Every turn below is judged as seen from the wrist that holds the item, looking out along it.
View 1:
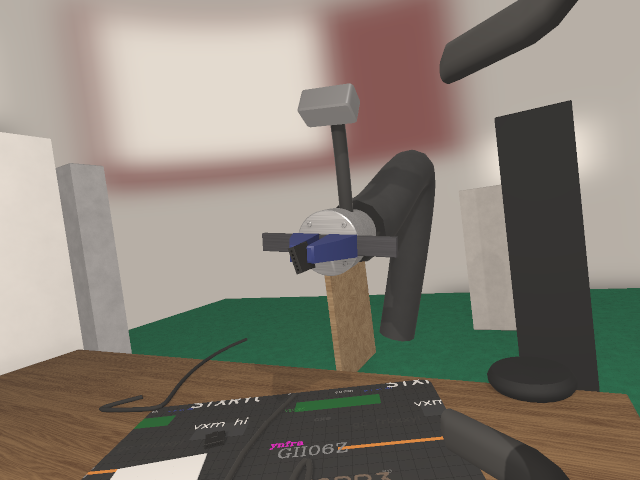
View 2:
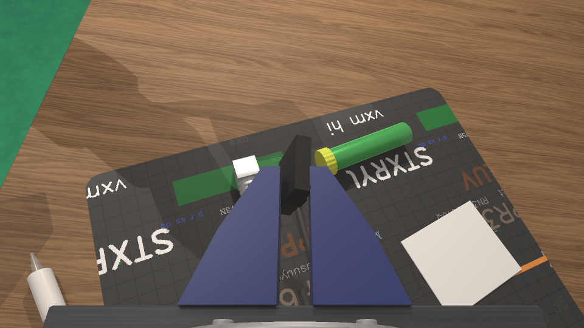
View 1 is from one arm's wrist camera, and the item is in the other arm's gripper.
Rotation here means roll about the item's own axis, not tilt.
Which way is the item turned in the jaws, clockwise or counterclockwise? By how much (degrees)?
Clockwise, 19 degrees
